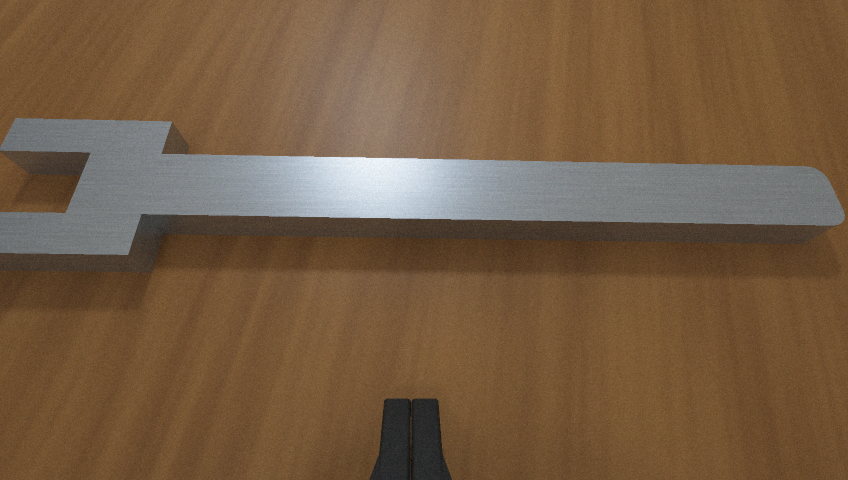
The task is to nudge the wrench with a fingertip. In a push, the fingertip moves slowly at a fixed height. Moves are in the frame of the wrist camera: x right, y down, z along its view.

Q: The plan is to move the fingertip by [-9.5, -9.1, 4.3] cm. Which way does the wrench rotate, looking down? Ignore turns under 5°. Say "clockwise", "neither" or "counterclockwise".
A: clockwise

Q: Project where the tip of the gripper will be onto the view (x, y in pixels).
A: [142, 109]
